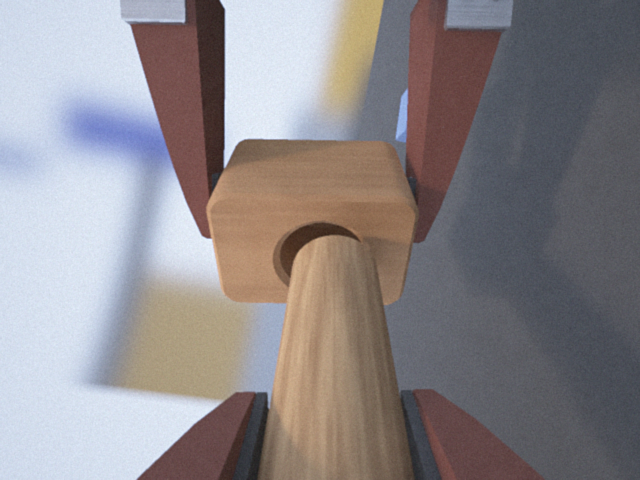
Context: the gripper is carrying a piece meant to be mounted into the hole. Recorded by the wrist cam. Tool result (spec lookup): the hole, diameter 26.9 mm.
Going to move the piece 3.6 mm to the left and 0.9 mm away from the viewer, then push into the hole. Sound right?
Not yet. Swing the piece's back end 6.3° away from the viewer, pivoting on its tip. Then make that move, and guide it straight in.
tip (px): (334, 272)
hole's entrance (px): (322, 262)
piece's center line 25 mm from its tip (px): (334, 332)
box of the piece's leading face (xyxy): [292, 235, 376, 304]
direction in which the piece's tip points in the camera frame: [0.03, -0.50, 0.87]
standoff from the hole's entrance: 5.8 mm
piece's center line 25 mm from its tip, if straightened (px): (336, 340)
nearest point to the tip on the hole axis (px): (322, 274)
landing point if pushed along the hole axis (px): (334, 259)
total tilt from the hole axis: 6.4°
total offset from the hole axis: 3.8 mm
